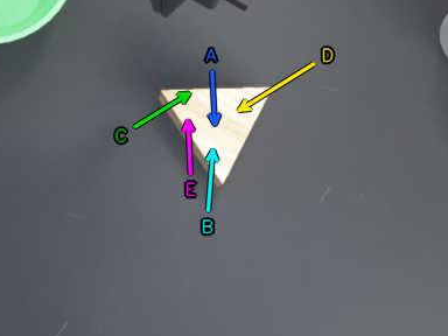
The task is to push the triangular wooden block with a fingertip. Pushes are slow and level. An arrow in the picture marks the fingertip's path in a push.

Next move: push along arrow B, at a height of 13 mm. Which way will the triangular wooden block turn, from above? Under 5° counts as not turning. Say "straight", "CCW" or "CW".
CCW
